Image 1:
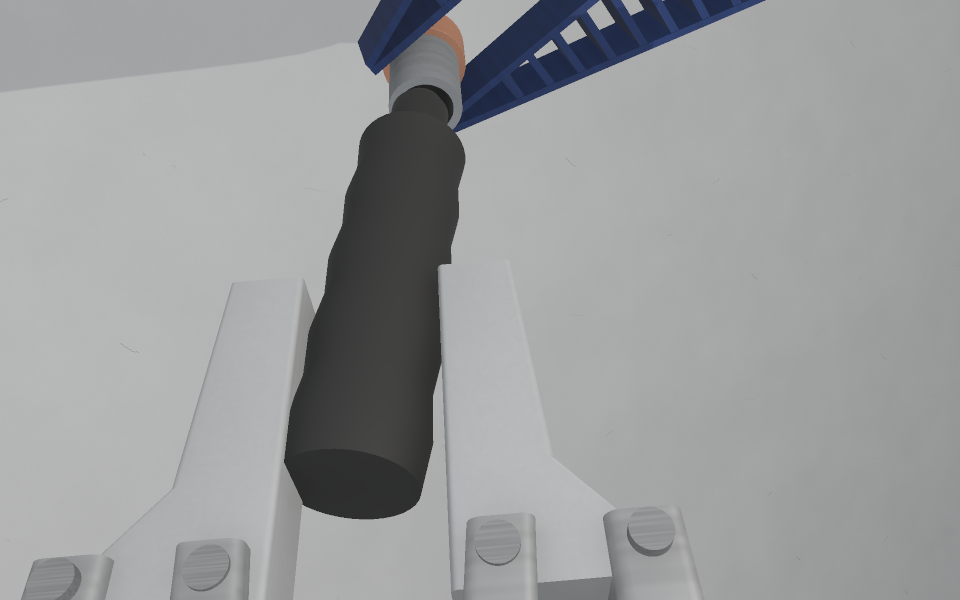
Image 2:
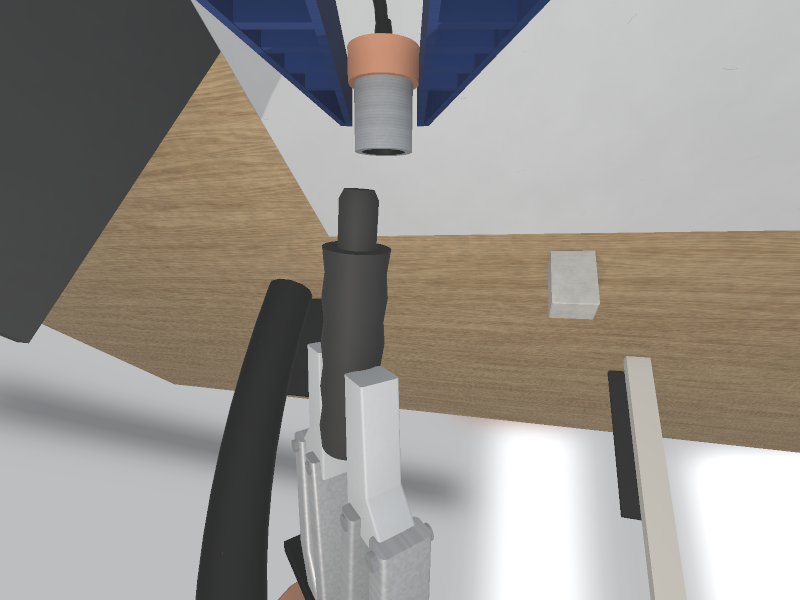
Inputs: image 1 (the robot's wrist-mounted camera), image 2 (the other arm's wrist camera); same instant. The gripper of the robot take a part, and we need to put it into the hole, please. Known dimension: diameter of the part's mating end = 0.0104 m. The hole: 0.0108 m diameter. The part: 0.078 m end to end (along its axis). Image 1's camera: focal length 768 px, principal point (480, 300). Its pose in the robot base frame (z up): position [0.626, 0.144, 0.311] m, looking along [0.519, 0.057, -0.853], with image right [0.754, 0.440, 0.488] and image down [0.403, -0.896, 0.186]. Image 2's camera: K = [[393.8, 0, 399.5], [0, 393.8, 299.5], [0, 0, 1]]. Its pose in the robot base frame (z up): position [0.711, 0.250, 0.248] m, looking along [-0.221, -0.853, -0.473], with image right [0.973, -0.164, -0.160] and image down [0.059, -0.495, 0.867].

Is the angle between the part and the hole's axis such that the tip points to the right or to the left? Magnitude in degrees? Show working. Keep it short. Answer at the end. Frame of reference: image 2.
Tip at (359, 189)
50 mm back along its center line: (352, 363)
If it were straight, that would be at (361, 372)
The difference has a component of 10.5 px to the left
At about 3.47 px/mm, that's 10.5 / 3.47 = 3.0 mm
Its tail end leans asin(3.0 / 50) = 3° that way, so its tip points to the right
Answer: right, 3 degrees

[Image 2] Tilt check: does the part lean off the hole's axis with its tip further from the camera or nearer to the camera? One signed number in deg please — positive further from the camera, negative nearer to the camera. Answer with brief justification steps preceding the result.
Tip at (359, 189)
50 mm back along its center line: (352, 363)
If it were straight, that would be at (361, 372)
The difference has a component of 7.3 px further from the camera
At about 1.35 px/mm, that's 7.3 / 1.35 = 5.4 mm
Its tail end leans asin(5.4 / 50) = 6° that way, so its tip points nearer to the camera
Answer: -6

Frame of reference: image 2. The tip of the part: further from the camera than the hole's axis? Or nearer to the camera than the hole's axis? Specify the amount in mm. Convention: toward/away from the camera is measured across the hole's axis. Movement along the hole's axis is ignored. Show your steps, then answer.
Image 2: tip at (359, 189), hole at (383, 152)
Image 1: tip at (421, 106), hole at (425, 109)
Let g be the gap along the axis, d the offset away from image 2's camera, and s the offset to the right in image 2
s ≈ -6.3 mm
In image 2 it looks 9.0 mm out along the axis: 0.99 g + 0.13 d = 9.0
In image 1 it looks -0.7 mm across the axis (right is positive): -0.84 d + 0.55 s = -0.7
Solving: g = 9.5 mm, d = -3.3 mm
Answer: nearer, 3.3 mm

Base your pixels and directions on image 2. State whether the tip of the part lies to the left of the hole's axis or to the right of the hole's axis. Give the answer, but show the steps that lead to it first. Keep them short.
Tip at (359, 189), hole at (383, 152)
Gap along the axis ≈ 9.5 mm
Pushed straight in, it lands at (358, 149)
Its miss has a component of 24.6 px to the left
Scale that way ≈ 3.94 px/mm
Offset = 24.6 / 3.94 = 6.2 mm
Answer: left
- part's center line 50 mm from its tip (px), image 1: (383, 308)
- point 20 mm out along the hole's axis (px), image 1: (427, 171)
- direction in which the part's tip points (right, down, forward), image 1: [0.06, -0.74, 0.67]
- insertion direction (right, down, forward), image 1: [-0.07, -0.74, 0.67]
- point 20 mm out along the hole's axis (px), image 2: (383, 230)
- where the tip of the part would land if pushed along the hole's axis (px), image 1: (420, 78)

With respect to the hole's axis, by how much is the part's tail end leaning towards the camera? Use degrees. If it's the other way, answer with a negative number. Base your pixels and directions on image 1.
-1

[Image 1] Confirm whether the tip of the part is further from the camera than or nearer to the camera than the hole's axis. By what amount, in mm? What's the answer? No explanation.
nearer, 7.0 mm

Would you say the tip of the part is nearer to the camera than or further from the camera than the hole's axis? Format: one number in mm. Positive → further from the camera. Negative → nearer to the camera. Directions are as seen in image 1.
-7.0
